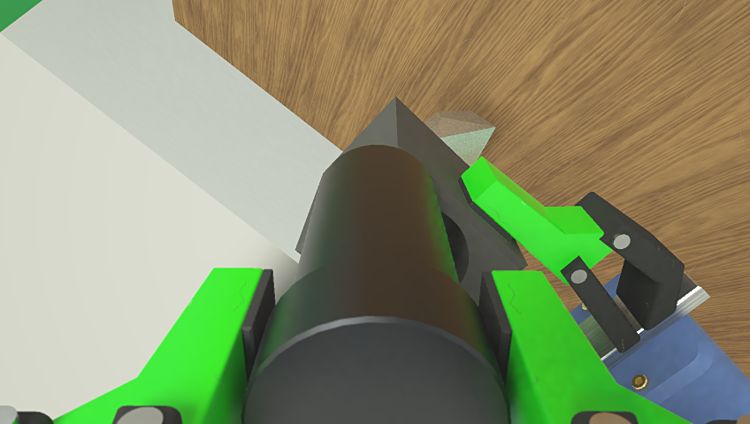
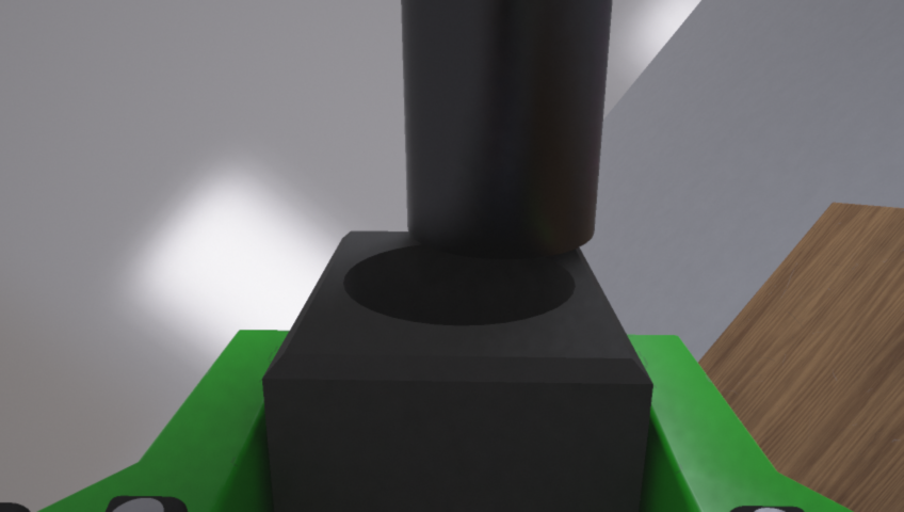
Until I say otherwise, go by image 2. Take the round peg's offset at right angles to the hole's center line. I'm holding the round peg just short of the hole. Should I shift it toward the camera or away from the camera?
I should shift it toward the camera.
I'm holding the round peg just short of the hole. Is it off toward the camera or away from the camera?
It's off away from the camera.
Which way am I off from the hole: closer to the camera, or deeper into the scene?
Deeper into the scene.
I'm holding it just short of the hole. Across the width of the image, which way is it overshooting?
To the right.
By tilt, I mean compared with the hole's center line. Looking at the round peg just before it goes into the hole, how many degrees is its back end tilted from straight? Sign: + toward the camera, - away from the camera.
+2°
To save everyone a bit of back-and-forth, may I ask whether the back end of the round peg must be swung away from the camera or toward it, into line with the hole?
Away
